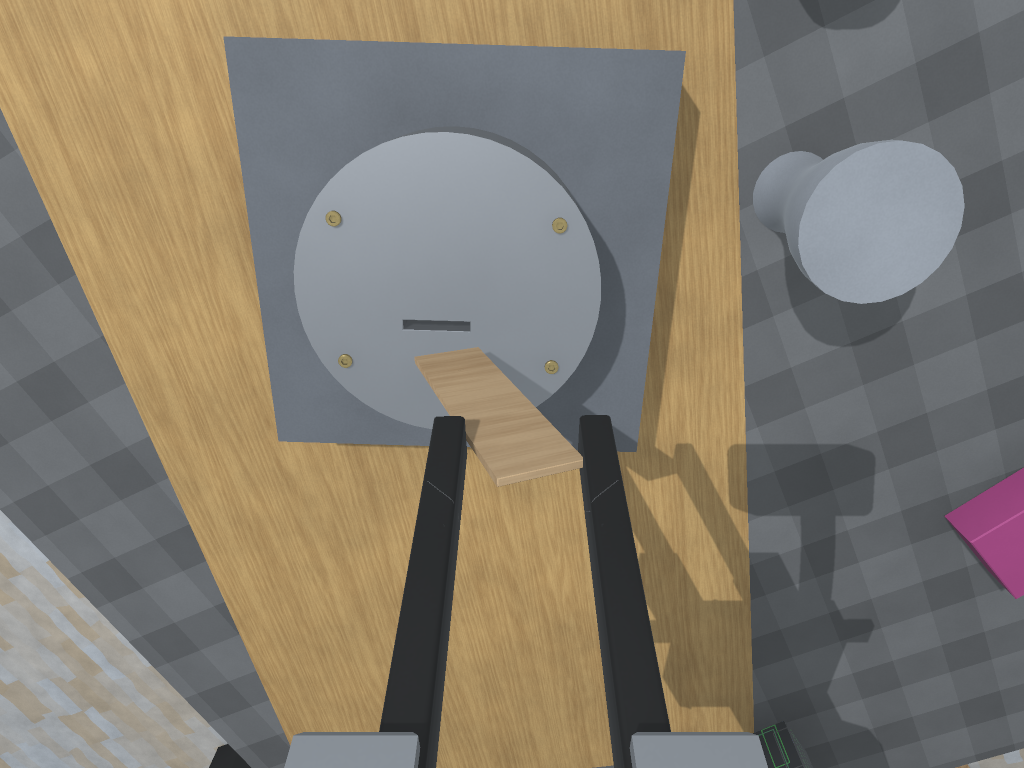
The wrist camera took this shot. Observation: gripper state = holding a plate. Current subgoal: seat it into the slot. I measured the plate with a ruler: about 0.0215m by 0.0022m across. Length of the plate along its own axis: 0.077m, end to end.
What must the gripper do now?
Swing the plate's back end 21° left and 7° to the far side, pivoting on its tip. Roll it 2° clockwise, as seen from its back end. Shift the plate 6.0 mm left and 4.0 mm to the near side. Then guide it straight in.
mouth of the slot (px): (436, 325)
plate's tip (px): (446, 354)
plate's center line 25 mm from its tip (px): (470, 384)
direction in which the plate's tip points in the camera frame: [-0.36, -0.38, 0.85]
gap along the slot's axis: 12.0 mm
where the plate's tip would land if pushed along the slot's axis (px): (450, 341)
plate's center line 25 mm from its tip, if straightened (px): (438, 386)
